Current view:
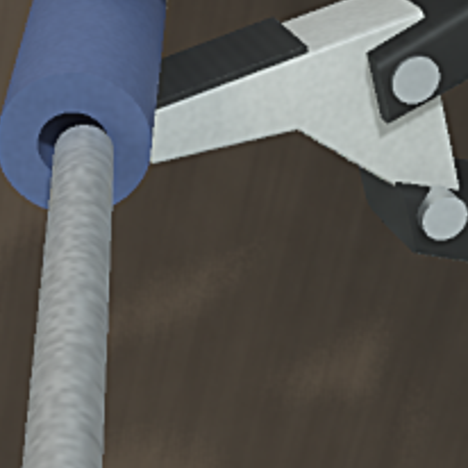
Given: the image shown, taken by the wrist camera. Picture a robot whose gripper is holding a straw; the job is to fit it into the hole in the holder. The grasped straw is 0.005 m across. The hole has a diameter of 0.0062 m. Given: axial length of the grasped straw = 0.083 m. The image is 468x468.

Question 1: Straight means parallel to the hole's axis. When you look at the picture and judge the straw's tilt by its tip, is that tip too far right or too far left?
The tip is too far left.
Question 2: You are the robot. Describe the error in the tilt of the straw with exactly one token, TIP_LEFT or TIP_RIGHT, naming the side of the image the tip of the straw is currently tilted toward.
TIP_LEFT
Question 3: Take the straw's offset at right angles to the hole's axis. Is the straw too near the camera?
Yes
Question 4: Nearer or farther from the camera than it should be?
nearer
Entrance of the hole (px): (73, 145)
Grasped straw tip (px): (84, 152)
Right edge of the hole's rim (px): (108, 151)
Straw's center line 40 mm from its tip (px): (64, 434)
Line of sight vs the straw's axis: 27 deg
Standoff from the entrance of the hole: 2.4 mm
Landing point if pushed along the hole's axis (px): (86, 139)
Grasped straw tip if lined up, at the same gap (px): (70, 157)
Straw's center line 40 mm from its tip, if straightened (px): (34, 429)
